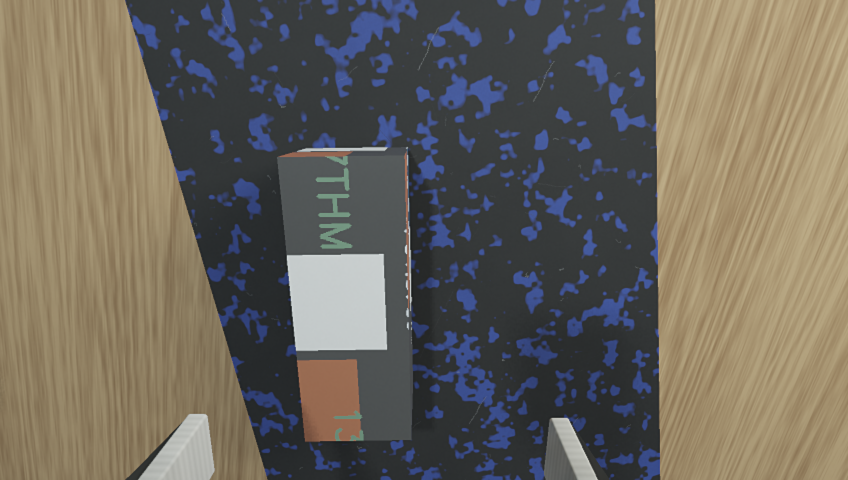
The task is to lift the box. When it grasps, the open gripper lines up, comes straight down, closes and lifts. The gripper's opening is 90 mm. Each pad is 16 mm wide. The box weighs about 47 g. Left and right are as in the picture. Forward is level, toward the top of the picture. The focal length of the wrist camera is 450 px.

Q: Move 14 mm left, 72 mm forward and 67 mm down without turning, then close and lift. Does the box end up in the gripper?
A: Yes

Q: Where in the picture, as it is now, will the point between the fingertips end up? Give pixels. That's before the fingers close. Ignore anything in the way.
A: [351, 152]

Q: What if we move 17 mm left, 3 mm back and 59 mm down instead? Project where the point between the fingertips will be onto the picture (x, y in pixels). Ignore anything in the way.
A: [350, 344]

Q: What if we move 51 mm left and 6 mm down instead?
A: [201, 430]

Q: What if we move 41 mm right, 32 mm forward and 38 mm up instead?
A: [593, 441]

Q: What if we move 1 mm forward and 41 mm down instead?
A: [389, 362]

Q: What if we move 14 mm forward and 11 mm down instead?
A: [381, 374]
